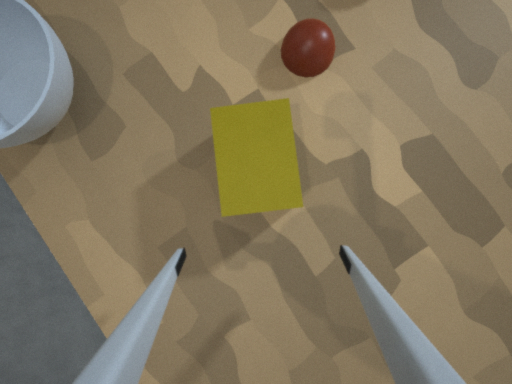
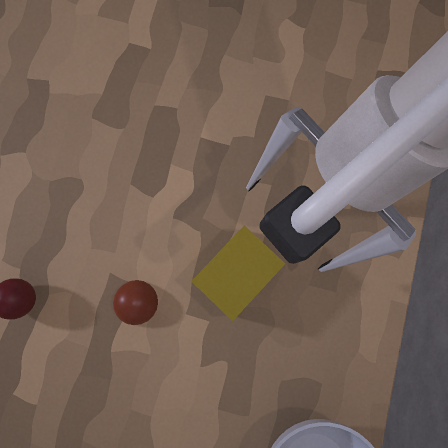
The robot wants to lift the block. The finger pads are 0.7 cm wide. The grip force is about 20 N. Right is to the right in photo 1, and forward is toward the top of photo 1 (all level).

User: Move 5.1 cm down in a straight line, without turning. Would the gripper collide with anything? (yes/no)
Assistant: yes
